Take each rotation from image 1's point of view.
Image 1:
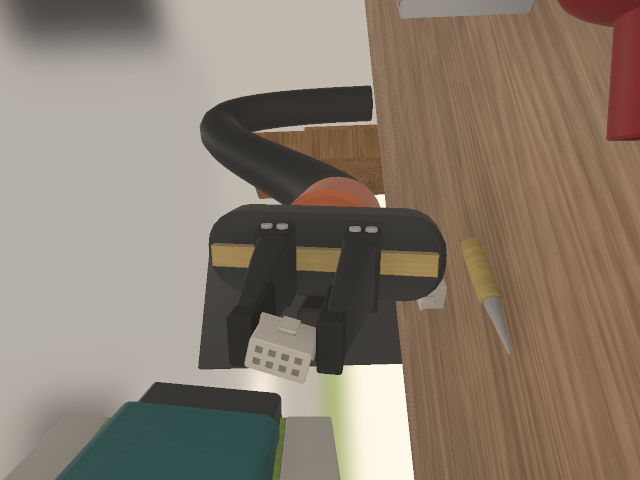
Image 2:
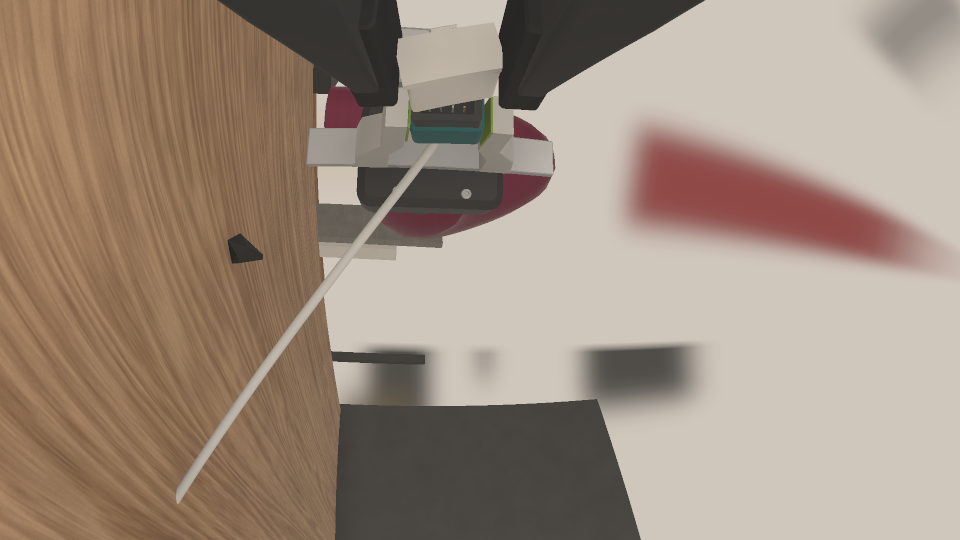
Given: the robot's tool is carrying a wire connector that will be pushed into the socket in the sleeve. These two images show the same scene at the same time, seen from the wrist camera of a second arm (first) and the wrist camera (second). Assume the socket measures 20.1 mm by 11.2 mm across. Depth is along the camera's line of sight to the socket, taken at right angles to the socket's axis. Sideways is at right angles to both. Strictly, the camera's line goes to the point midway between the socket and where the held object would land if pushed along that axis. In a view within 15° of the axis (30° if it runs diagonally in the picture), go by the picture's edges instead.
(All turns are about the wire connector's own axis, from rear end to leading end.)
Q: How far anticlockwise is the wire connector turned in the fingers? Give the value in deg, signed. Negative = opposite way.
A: -14
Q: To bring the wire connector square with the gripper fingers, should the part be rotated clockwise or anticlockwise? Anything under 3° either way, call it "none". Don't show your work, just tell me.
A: Anticlockwise
